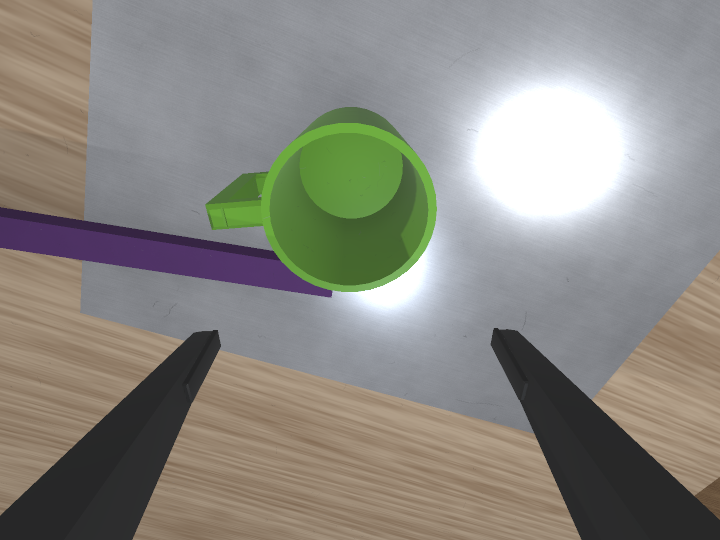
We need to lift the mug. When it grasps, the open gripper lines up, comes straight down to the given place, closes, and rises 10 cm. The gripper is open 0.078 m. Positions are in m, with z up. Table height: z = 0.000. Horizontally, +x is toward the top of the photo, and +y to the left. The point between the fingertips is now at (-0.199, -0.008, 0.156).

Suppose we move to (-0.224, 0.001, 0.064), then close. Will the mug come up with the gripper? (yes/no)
no
